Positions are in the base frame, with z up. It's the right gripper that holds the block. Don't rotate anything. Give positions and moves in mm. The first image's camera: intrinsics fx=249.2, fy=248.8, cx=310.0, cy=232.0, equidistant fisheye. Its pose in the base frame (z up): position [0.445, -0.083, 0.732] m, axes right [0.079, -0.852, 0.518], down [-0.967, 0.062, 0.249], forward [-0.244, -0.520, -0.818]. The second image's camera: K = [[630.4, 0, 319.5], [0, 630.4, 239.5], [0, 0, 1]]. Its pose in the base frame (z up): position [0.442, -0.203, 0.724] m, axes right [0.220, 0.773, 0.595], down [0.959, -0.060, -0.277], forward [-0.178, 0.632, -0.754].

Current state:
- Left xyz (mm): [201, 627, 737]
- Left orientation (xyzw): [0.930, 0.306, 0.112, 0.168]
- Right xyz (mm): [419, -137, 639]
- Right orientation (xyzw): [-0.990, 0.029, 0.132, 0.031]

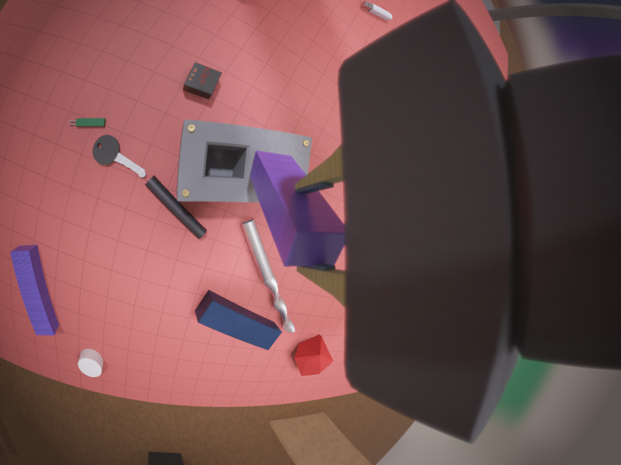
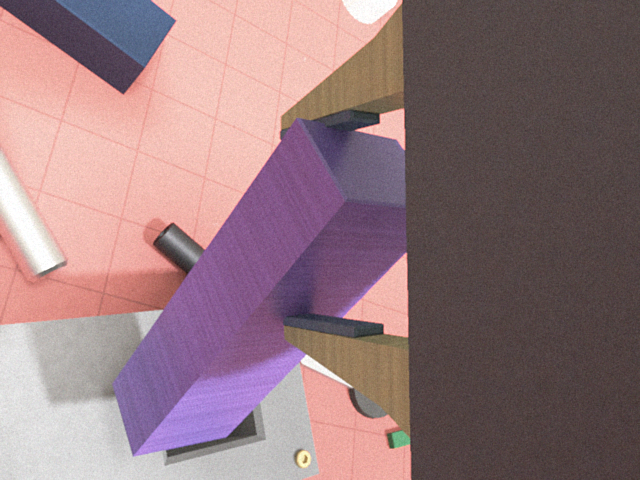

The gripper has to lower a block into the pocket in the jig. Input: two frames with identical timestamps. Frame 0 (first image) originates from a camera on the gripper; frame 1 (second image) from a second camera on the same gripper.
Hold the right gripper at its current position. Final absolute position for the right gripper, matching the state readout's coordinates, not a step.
[419, -137, 639]
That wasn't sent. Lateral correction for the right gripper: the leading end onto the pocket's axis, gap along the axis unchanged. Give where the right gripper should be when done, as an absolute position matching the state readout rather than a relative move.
[421, -114, 639]
